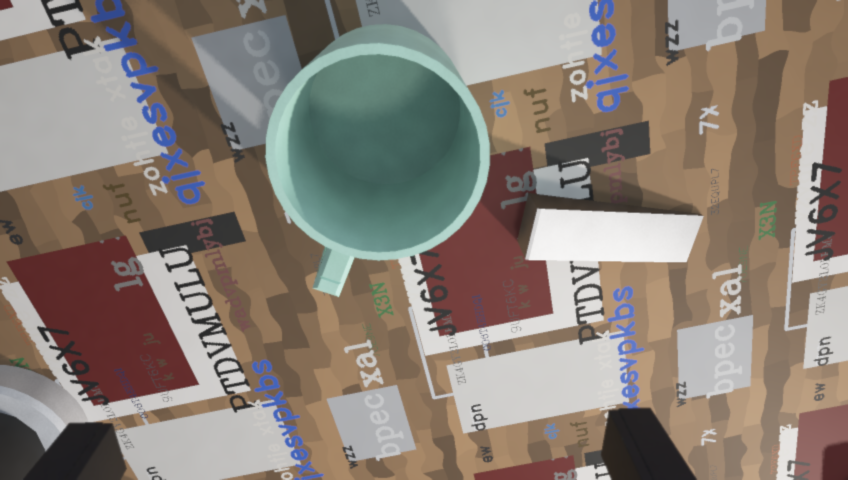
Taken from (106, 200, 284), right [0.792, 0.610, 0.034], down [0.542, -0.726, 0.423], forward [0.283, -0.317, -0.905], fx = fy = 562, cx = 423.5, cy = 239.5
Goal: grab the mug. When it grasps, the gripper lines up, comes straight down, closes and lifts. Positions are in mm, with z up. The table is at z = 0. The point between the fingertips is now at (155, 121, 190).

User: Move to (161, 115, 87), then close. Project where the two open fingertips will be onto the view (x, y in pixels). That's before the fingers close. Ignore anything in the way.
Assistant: (250, 261) and (520, 256)

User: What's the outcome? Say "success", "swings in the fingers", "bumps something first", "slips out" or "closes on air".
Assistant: closes on air

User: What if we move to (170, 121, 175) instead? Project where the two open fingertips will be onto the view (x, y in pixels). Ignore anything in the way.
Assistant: (207, 427) and (627, 416)
